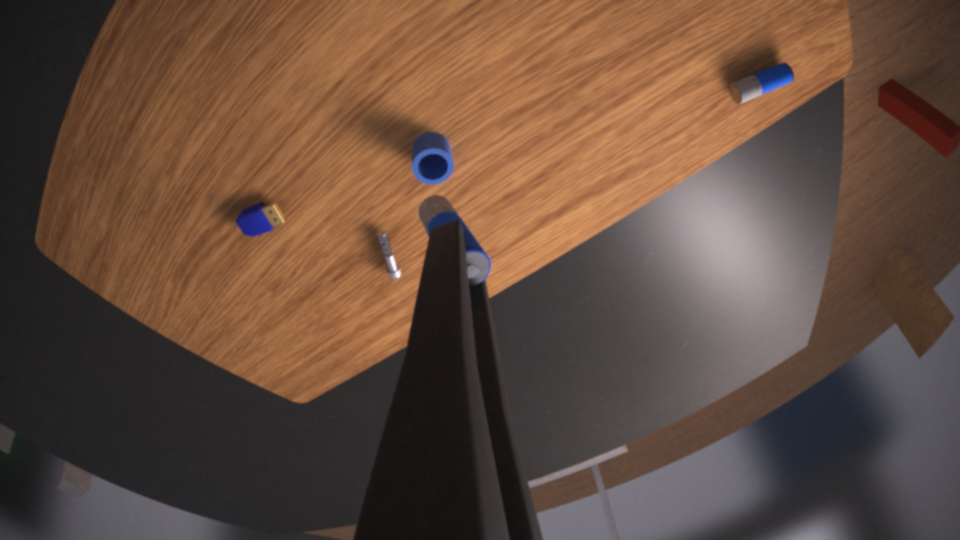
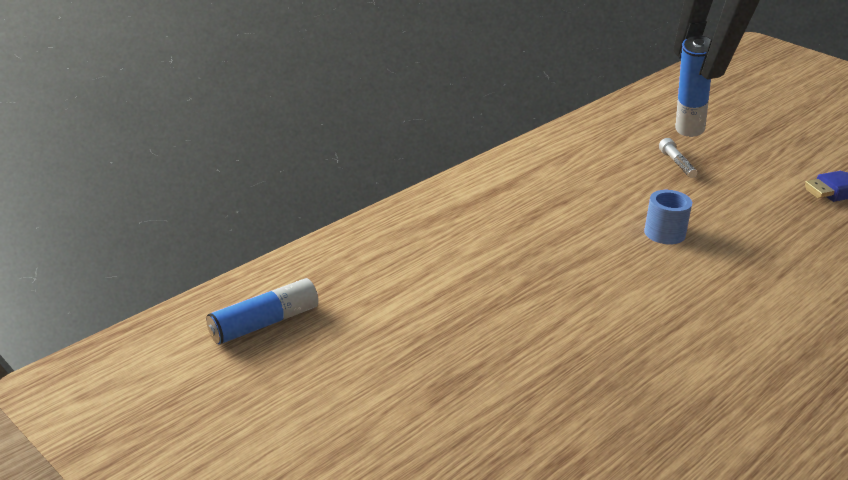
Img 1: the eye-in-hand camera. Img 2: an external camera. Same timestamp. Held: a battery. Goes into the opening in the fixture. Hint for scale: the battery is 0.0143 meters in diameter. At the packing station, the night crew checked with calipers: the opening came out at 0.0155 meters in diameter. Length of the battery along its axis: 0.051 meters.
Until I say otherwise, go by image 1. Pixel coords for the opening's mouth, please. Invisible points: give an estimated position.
(433, 167)
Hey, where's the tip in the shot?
(434, 210)
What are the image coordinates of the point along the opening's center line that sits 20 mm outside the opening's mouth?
(435, 187)
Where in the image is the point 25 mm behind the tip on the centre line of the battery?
(449, 235)
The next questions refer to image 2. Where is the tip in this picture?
(690, 127)
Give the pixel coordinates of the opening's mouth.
(671, 200)
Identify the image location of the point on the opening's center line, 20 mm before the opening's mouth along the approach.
(677, 166)
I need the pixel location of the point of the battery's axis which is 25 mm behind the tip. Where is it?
(694, 87)
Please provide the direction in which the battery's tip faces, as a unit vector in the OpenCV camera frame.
[0.12, 0.68, 0.73]
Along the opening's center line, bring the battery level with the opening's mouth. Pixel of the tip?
(675, 203)
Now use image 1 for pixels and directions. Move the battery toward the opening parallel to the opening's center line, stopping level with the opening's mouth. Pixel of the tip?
(430, 161)
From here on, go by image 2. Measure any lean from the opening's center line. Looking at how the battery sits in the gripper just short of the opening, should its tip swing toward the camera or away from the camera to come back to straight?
Its tip should swing 16° toward the camera.
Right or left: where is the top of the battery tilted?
left
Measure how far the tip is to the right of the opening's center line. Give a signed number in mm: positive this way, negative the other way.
2.7
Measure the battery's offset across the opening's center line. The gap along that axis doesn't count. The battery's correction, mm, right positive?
-2.7 mm
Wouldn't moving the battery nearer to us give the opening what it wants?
No
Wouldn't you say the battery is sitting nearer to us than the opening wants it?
Yes
